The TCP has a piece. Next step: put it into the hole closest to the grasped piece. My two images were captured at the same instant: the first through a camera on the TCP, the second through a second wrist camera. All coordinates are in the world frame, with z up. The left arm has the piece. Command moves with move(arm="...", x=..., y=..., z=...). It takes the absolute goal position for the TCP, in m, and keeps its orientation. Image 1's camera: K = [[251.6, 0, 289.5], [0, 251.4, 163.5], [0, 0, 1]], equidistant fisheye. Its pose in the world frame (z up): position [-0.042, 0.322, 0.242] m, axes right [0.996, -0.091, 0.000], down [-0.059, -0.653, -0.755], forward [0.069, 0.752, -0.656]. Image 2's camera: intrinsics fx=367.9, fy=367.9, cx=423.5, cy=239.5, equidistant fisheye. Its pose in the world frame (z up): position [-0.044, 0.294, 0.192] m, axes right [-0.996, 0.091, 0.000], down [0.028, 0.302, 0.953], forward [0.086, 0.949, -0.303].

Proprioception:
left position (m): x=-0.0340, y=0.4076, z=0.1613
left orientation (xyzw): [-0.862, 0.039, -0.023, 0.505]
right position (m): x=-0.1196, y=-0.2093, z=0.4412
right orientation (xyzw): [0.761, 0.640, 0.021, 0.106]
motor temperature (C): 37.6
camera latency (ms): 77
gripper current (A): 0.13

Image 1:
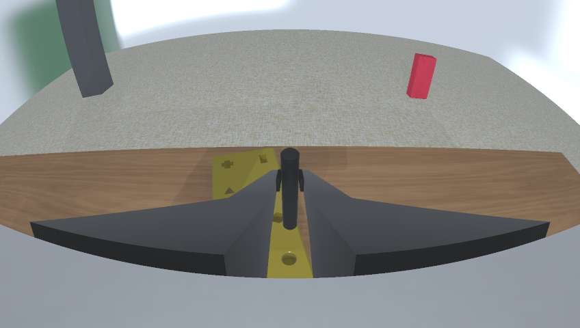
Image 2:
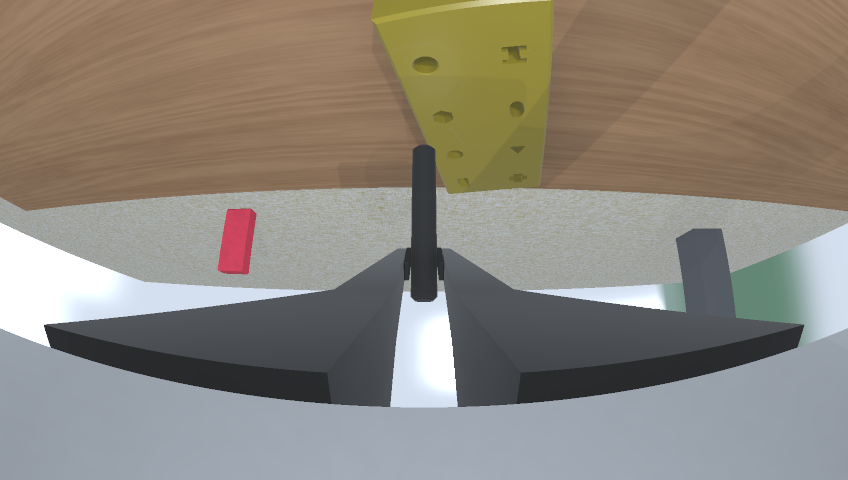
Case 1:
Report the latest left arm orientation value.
[-0.862, 0.039, -0.023, 0.505]
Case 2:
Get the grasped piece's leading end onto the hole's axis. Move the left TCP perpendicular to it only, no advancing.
move(arm="left", x=-0.0347, y=0.4073, z=0.1613)
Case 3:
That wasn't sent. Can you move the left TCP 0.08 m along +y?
move(arm="left", x=-0.0340, y=0.4876, z=0.1613)
